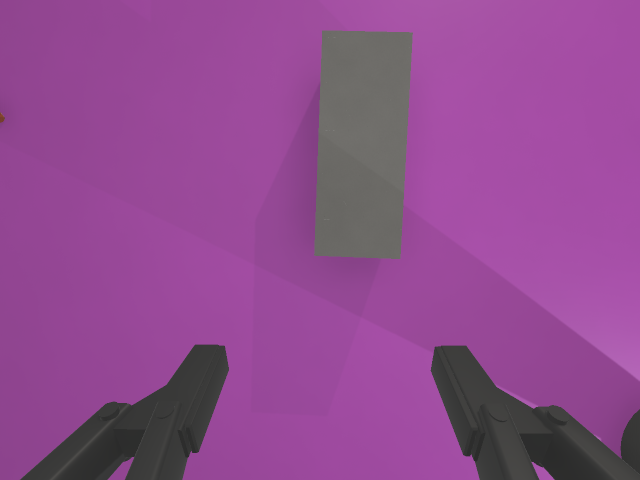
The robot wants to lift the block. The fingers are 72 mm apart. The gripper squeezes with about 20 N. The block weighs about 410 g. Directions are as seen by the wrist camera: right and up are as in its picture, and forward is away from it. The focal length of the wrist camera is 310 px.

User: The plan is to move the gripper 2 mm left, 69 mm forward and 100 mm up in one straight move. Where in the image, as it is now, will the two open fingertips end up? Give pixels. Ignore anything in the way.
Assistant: [259, 138] and [385, 136]

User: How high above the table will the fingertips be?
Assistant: 78 mm

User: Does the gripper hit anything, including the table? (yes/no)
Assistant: no

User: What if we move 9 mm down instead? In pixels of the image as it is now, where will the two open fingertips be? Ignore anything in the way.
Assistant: [227, 381] and [432, 382]

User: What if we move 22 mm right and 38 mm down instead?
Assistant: [290, 464] and [496, 467]
